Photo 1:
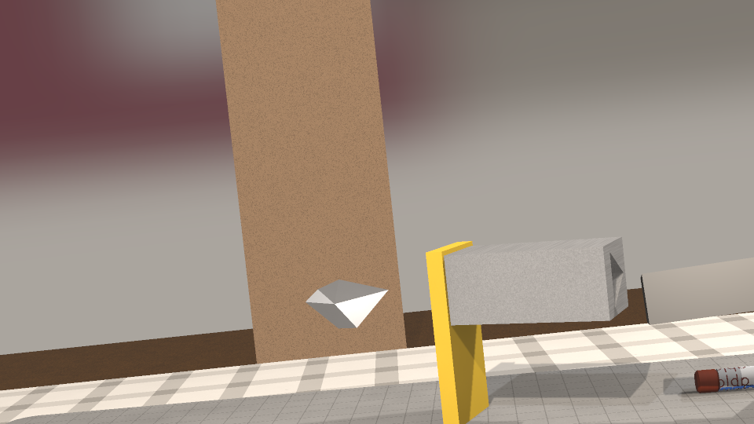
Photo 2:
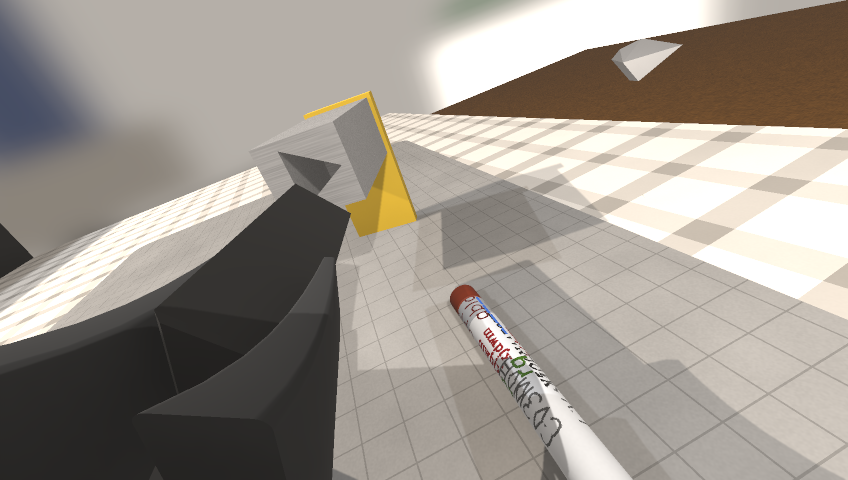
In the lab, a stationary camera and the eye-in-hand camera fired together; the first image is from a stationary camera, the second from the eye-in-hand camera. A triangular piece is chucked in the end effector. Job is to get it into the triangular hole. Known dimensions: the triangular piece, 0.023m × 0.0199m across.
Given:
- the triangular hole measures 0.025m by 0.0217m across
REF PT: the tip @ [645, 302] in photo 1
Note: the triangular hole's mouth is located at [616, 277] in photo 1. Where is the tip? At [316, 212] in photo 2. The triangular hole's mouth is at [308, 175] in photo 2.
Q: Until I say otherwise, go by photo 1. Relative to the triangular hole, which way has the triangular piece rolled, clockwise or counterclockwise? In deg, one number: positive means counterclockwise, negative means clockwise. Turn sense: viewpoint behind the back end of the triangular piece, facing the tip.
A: -20

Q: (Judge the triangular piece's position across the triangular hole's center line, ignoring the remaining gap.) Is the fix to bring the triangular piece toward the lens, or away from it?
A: Toward the lens, 3.0 mm.

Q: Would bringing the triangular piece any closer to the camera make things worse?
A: No

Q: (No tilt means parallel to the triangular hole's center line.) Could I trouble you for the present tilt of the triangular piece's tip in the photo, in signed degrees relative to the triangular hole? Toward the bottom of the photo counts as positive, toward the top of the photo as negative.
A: +6°

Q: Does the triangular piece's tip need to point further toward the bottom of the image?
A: No

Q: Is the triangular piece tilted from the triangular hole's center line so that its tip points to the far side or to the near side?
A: near side

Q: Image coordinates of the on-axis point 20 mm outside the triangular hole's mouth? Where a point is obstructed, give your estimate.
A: [661, 275]

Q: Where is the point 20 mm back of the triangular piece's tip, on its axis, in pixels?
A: [691, 295]

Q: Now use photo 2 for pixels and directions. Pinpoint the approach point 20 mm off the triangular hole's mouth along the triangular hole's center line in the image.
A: [290, 193]

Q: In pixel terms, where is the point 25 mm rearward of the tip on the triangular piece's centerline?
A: [302, 234]

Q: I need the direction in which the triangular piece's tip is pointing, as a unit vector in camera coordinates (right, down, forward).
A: [-0.10, -0.36, 0.93]

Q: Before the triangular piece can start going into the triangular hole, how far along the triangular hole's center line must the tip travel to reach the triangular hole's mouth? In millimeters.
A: 11.5 mm

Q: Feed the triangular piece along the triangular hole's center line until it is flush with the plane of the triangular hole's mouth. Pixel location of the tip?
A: [324, 201]

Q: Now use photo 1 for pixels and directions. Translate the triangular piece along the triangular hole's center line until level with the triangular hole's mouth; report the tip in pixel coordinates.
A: [619, 303]

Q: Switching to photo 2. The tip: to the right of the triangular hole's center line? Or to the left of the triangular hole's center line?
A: right

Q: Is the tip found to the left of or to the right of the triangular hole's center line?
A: right

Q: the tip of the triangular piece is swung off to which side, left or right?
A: left
